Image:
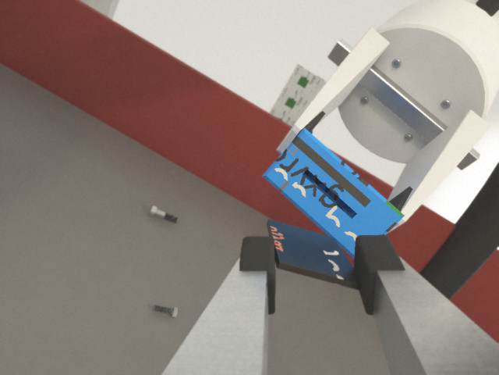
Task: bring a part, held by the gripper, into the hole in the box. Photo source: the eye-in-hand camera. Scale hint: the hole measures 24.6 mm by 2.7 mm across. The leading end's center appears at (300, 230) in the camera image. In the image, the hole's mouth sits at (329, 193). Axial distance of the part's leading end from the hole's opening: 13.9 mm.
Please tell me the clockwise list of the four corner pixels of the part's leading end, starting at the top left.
(268, 218), (333, 237), (331, 242), (266, 224)
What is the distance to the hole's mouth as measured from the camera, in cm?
14.4 cm
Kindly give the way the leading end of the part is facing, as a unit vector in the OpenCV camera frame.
[-0.04, -0.27, 0.96]
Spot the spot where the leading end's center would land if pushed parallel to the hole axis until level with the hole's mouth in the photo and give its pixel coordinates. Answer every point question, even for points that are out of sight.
(302, 223)
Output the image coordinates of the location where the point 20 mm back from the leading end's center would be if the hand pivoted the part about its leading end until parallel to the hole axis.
(295, 243)
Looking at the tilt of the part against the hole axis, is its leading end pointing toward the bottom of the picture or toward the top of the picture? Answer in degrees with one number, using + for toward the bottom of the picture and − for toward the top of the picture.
-11
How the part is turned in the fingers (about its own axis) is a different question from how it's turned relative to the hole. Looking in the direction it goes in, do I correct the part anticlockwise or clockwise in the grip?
anticlockwise
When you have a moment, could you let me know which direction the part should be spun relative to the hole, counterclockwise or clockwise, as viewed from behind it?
Clockwise
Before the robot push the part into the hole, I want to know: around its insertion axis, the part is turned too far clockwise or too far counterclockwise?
Too far counterclockwise
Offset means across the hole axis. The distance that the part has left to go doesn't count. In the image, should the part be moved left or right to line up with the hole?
Right
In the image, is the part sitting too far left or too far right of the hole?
Left
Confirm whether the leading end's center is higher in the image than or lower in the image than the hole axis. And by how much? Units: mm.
Lower, 11.6 mm
